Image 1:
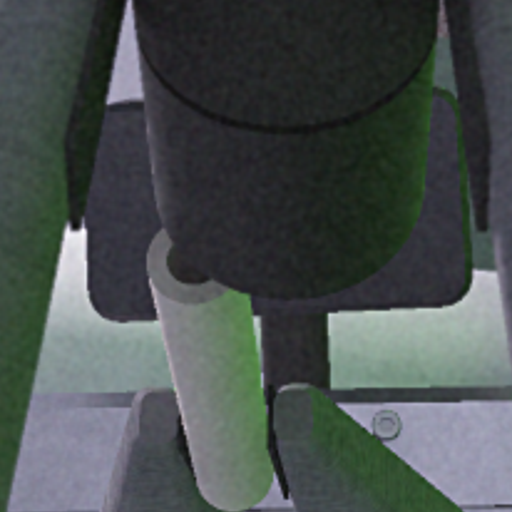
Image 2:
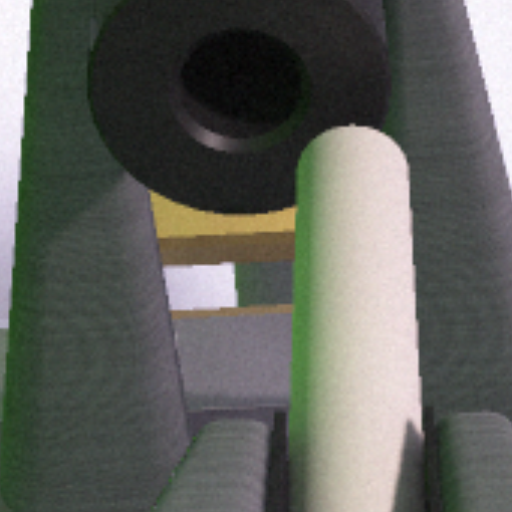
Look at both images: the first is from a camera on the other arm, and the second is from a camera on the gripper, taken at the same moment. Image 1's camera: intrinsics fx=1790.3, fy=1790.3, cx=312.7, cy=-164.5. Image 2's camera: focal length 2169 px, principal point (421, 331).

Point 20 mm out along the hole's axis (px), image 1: (291, 294)
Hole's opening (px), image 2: (240, 91)
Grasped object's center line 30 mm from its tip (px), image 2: (355, 406)

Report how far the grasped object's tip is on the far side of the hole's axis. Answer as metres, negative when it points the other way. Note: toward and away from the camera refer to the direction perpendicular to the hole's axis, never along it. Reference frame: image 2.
0.0046

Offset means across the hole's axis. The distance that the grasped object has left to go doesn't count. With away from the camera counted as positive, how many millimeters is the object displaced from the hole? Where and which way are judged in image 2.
4.6 mm
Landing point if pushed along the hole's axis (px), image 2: (349, 137)
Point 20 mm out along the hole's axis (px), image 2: (241, 238)

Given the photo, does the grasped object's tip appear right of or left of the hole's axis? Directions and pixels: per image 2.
Right
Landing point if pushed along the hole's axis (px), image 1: (191, 227)
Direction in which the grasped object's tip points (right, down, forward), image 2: [-0.03, -0.56, 0.83]

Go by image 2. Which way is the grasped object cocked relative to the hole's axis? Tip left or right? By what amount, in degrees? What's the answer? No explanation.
Right, 2°

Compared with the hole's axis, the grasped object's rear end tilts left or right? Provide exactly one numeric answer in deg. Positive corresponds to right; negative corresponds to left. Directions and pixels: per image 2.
-2

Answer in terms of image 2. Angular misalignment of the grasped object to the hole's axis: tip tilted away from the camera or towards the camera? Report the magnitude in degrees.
Away, 3°

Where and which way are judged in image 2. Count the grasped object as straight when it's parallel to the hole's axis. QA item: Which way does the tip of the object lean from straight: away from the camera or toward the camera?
The tip leans 3° away from the camera.
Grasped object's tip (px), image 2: (352, 174)
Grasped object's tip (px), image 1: (194, 258)
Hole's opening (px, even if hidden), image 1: (289, 180)
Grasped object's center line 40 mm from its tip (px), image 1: (228, 437)
